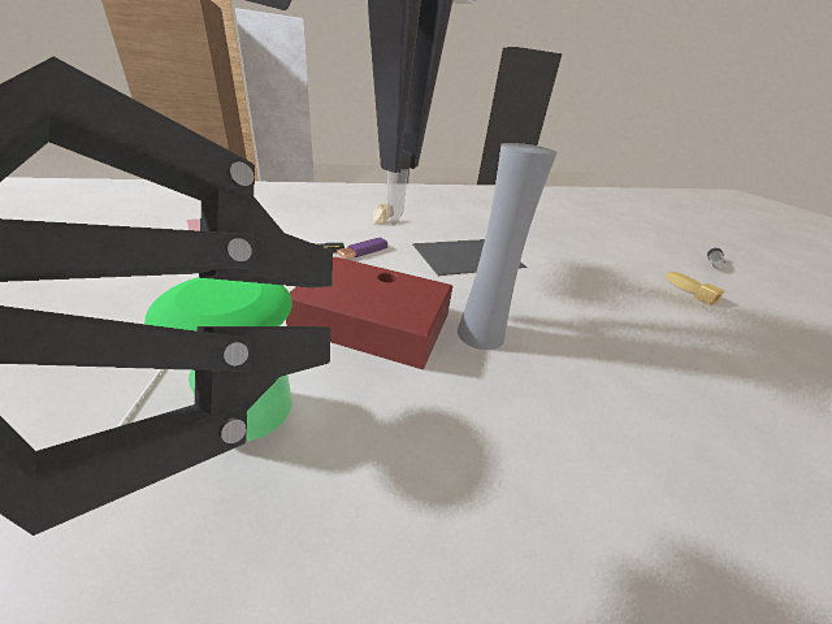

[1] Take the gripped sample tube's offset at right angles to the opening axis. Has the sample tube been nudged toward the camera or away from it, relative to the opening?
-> Away from it
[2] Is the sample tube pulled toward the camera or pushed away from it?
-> pushed
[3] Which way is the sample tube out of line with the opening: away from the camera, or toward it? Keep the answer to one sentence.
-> It is out of line away from the camera.
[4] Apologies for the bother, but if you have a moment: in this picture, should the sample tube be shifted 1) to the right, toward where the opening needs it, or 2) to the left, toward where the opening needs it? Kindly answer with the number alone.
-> 2
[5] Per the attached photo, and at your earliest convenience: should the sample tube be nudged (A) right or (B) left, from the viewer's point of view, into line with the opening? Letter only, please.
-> B
